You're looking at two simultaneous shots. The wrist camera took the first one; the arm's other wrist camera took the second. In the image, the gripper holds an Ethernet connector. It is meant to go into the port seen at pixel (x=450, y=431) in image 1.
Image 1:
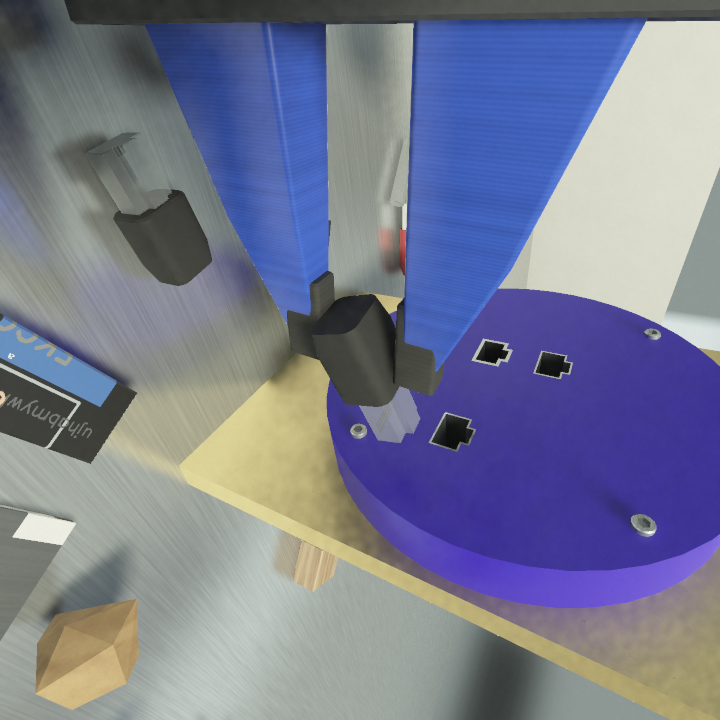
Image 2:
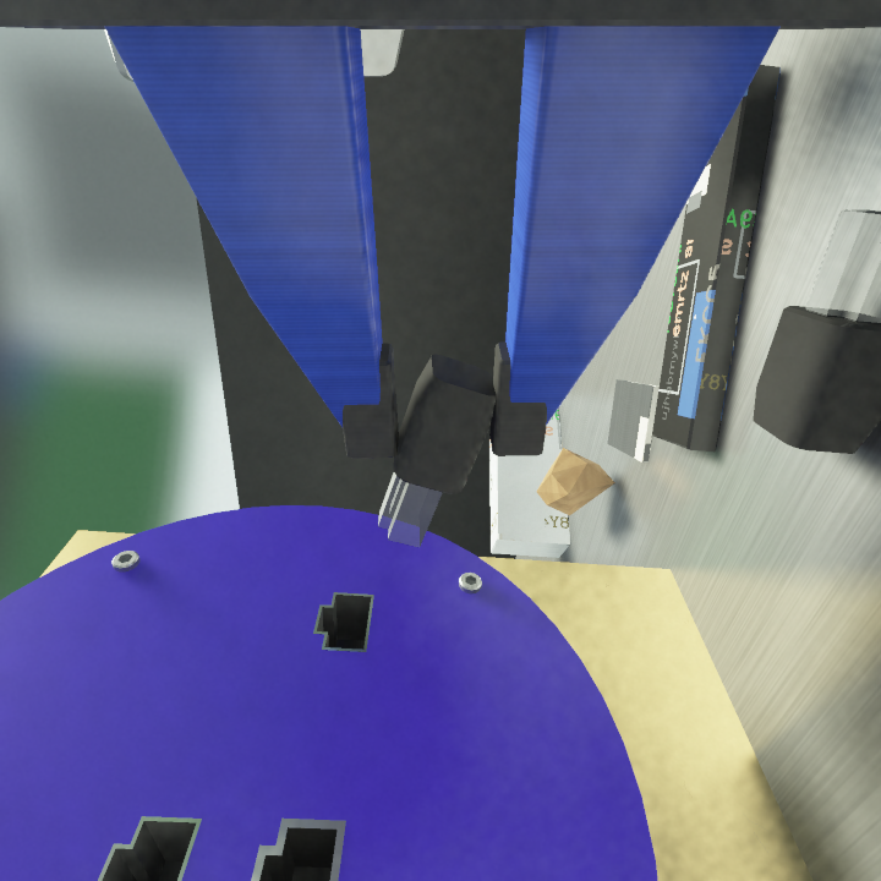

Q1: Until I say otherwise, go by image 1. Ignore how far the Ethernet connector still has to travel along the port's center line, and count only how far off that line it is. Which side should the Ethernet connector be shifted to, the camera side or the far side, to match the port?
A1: The far side, 9.6 mm.

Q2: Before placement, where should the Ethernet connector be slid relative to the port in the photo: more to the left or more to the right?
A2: It should be slid more to the right.

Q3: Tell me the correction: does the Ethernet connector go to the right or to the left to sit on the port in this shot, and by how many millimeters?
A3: To the right, 14.1 millimeters

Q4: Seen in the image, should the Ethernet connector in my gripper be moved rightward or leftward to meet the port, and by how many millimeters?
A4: Rightward, 14.1 mm

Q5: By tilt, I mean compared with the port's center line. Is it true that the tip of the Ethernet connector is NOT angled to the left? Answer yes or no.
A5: yes
